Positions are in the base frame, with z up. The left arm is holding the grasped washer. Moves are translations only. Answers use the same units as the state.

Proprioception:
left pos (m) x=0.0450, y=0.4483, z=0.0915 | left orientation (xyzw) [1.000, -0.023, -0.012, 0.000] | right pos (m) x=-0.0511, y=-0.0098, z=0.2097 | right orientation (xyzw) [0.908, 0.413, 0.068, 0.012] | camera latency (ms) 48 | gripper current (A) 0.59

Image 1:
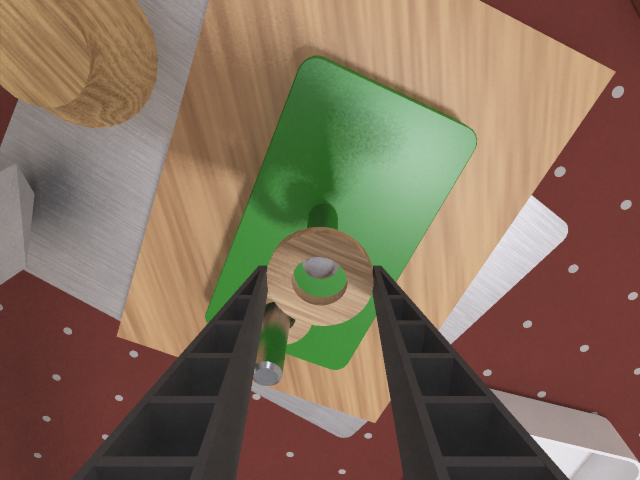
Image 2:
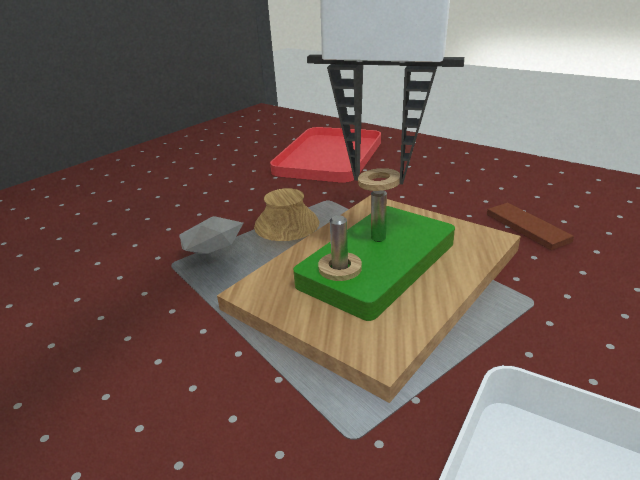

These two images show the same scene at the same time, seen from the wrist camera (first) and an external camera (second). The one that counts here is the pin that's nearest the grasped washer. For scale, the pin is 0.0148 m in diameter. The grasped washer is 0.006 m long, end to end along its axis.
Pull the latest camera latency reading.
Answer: 48 ms
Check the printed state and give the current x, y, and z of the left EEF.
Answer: x=0.0450, y=0.4483, z=0.0915
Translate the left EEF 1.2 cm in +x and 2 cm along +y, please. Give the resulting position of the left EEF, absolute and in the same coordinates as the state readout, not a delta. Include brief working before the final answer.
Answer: Now at x=0.0450, y=0.4483, z=0.0915
Move by x=0.0120, y=0.0200, z=0.0000
x: 0.0450 + 0.0120 = 0.0570
y: 0.4483 + 0.0200 = 0.4683
z: 0.0915 + 0.0000 = 0.0915
So: x=0.0570, y=0.4683, z=0.0915
